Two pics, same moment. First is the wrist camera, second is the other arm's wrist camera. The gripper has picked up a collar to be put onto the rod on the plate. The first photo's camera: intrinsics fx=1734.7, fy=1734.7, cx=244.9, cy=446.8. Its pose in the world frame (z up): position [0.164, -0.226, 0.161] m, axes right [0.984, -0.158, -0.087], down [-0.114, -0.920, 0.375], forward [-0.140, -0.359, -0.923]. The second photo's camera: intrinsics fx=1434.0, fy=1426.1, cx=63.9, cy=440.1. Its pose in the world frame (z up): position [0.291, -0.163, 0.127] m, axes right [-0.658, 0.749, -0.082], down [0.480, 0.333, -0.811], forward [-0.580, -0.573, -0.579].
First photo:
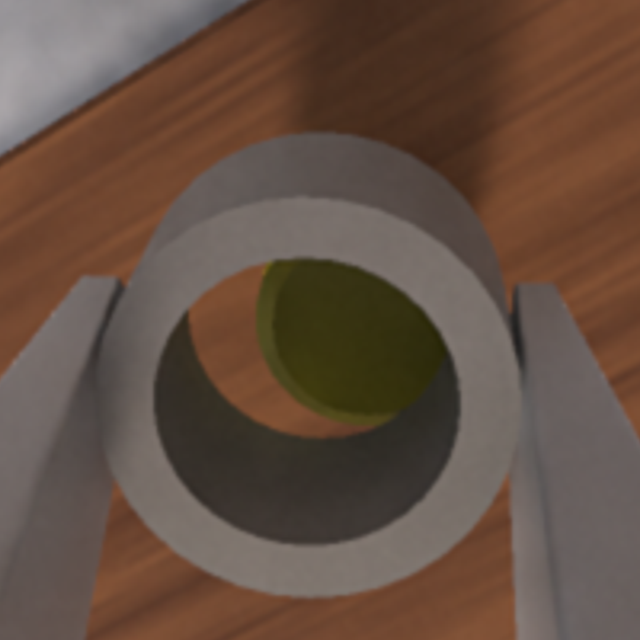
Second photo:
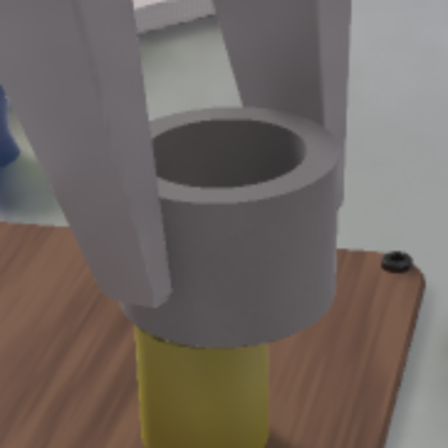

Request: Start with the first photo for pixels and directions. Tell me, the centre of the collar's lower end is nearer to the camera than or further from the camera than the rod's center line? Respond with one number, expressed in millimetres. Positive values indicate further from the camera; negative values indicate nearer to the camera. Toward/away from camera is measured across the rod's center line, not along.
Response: -0.7

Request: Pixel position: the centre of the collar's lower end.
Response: (320, 314)

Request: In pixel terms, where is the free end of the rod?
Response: (367, 326)

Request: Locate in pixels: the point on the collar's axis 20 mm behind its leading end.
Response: (306, 401)

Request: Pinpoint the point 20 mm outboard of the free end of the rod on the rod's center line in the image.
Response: (361, 414)

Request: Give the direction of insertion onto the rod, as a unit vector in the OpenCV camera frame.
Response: [0.09, -0.38, 0.92]

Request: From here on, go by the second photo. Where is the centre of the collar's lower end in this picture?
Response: (225, 292)

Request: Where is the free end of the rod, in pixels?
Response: (200, 303)

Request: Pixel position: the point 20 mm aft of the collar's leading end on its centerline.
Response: (223, 159)

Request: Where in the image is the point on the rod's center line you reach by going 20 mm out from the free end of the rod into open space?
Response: (196, 170)

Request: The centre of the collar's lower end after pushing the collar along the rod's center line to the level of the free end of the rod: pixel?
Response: (226, 295)

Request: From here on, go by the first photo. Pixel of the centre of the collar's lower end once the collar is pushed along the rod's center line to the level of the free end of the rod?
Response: (320, 312)

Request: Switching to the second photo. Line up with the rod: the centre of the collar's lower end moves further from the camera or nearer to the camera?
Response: nearer

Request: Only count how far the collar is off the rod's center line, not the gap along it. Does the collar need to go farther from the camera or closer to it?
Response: Closer to the camera, by 1.9 mm.
